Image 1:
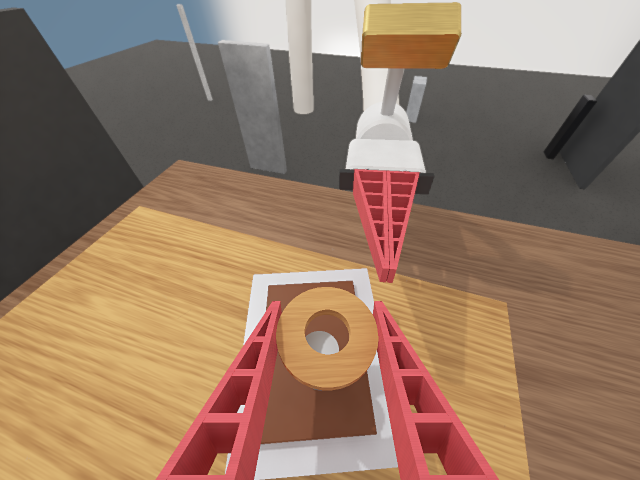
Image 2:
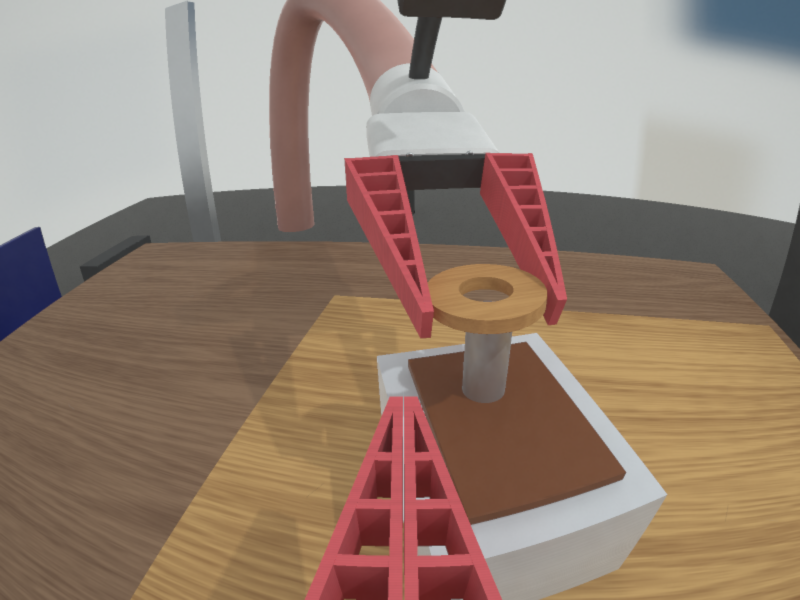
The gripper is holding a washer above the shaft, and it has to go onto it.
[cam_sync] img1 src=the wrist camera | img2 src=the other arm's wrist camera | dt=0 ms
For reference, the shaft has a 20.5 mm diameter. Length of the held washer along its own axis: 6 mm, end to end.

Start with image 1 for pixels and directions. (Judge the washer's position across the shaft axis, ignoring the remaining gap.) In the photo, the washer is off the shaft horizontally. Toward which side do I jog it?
The left side
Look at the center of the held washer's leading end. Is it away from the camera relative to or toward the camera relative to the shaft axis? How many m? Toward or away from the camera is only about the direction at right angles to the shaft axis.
away, 0.0047 m
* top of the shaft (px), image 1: (319, 350)
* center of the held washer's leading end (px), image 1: (327, 335)
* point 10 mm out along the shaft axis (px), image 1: (318, 343)
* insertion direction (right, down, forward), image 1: [0.00, 0.64, 0.77]
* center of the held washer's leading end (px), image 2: (485, 301)
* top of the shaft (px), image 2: (490, 311)
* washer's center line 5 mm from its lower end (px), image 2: (486, 290)
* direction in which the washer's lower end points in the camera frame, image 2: [0.07, 0.87, 0.48]
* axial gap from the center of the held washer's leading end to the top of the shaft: 0.0076 m
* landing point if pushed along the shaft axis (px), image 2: (484, 318)
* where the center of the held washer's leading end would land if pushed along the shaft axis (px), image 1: (327, 341)
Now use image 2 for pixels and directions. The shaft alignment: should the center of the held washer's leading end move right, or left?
right
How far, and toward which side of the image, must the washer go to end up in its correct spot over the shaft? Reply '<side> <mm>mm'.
right 2.3mm
